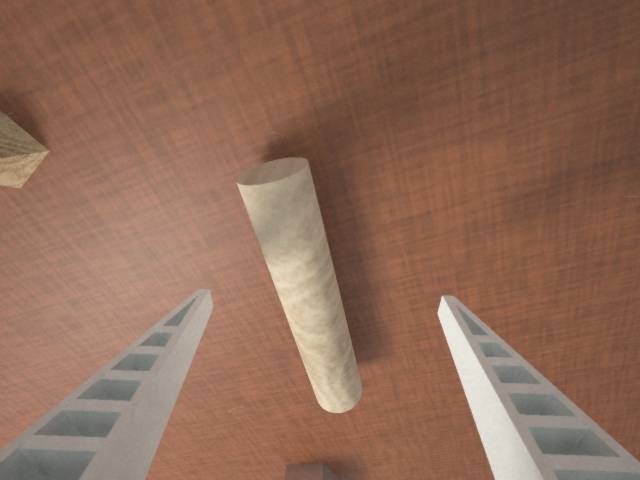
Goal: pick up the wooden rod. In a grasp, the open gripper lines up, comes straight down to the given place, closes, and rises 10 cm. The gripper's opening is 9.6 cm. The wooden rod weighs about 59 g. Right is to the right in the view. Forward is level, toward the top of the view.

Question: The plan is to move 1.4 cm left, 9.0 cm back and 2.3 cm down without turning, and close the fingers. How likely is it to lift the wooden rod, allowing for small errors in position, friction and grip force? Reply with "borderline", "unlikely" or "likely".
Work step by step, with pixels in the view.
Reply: Open fingertips: [227, 380] and [378, 385]
Their height above the table: 1.2 cm
Way in: clear.
The fingers overlap it by 1.7 cm from their tips.
Width at the pads: 3.0 cm
Once gripped, the pads press on it head-on.
Weight: about 59 g
Center of mass: [313, 304], 7.0 cm horizontally from the middle of where it's gripped
The pads can hold that.
Answer: likely

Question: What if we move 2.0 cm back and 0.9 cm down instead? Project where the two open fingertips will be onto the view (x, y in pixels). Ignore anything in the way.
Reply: [225, 317] and [425, 323]

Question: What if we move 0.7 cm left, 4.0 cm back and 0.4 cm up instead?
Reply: [208, 366] and [410, 372]

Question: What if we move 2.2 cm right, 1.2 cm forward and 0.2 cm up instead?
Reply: [260, 279] and [505, 286]

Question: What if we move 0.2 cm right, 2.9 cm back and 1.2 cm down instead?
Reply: [233, 326] and [425, 332]

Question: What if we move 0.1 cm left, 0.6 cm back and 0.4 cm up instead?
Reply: [208, 314] and [436, 321]
